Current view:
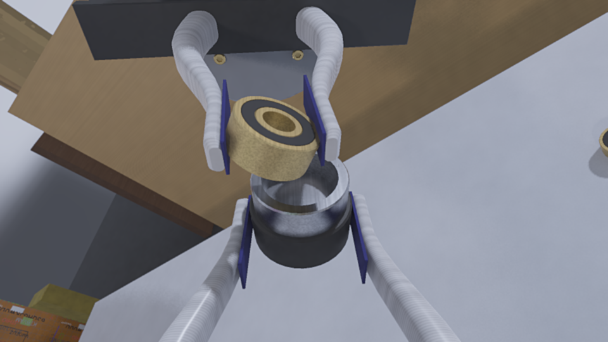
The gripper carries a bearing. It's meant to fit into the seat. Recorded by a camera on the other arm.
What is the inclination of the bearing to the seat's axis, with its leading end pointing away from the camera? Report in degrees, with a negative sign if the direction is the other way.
-4

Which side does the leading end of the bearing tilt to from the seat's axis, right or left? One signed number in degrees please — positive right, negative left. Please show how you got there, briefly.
Leading end at (266, 150)
10 mm back along its center line: (281, 117)
If it were straight, that would be at (262, 116)
The difference has a component of 18.1 px right
At about 4.42 px/mm, that's 18.1 / 4.42 = 4.1 mm
Its rear end leans asin(4.1 / 10) = 24° that way, so its leading end points left
Answer: -24

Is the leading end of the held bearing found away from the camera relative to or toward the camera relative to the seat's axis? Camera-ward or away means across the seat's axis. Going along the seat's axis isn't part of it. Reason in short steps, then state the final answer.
Leading end at (266, 150), seat at (299, 176)
Gap along the axis ≈ 15.2 mm
Pushed straight in, it lands at (271, 193)
Its miss has a component of 15.0 px toward the camera
Scale that way ≈ 2.51 px/mm
Offset = 15.0 / 2.51 = 6.0 mm
Answer: toward
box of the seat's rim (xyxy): [261, 151, 338, 205]
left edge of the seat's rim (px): (261, 179)
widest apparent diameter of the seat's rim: 78 px
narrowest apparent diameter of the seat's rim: 53 px
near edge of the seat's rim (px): (303, 205)
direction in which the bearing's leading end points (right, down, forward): [-0.39, 0.74, 0.55]
